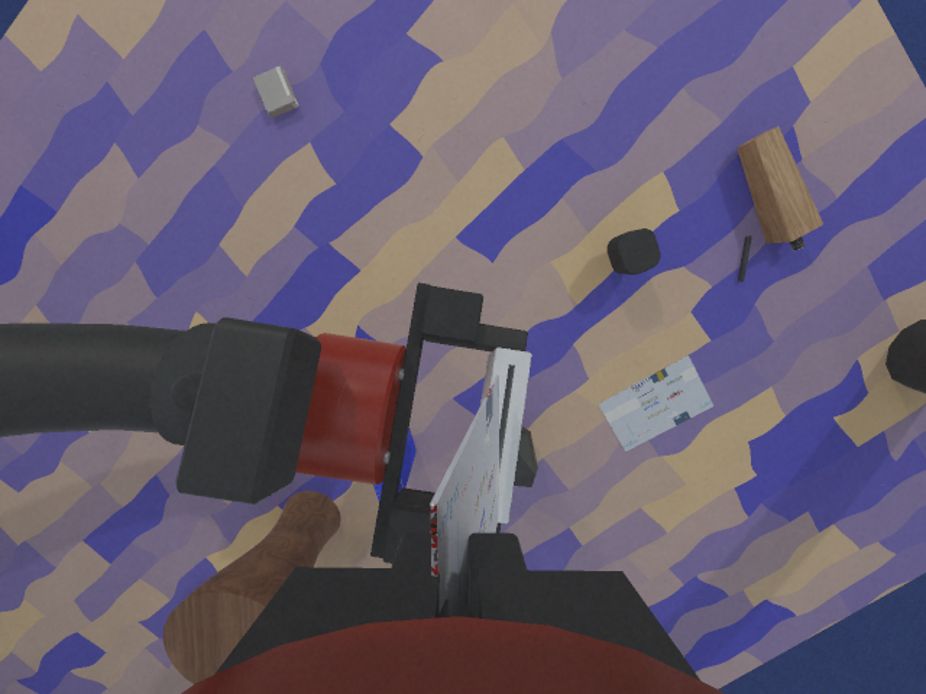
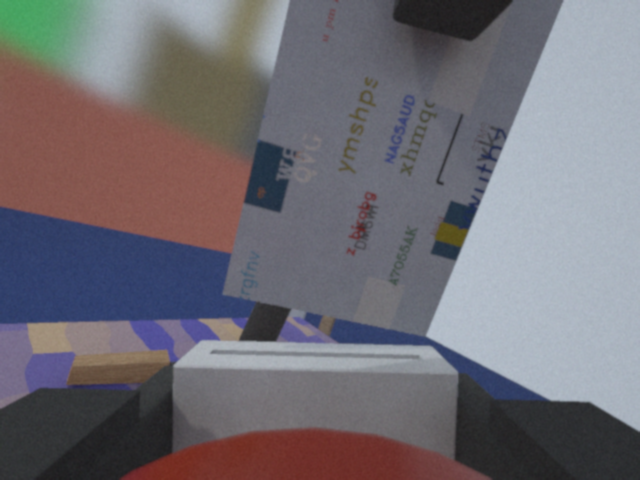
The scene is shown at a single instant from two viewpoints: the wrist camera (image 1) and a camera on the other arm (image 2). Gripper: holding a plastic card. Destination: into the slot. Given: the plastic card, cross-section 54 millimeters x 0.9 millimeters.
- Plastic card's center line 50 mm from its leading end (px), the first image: (476, 528)
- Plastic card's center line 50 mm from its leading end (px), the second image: (396, 112)
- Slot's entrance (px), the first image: (502, 433)
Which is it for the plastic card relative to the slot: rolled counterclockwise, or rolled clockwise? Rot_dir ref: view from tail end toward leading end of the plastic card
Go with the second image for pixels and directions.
Counterclockwise
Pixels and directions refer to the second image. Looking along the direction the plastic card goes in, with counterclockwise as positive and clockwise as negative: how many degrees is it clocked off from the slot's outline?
8°
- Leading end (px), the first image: (497, 446)
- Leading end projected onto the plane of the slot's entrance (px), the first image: (494, 441)
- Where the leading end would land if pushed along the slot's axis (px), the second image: (329, 359)
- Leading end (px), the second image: (330, 316)
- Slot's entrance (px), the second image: (316, 354)
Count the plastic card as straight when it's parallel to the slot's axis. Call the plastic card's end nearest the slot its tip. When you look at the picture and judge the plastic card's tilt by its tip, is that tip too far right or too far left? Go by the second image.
The tip is too far left.
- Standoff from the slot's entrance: 11.0 mm
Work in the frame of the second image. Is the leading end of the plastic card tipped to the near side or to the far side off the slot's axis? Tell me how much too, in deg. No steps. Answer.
Far side, 10°
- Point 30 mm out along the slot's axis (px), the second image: (319, 241)
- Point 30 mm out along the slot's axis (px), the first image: (513, 446)
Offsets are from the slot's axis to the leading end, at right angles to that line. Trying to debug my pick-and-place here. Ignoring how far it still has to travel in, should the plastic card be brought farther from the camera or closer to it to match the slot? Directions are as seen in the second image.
Farther
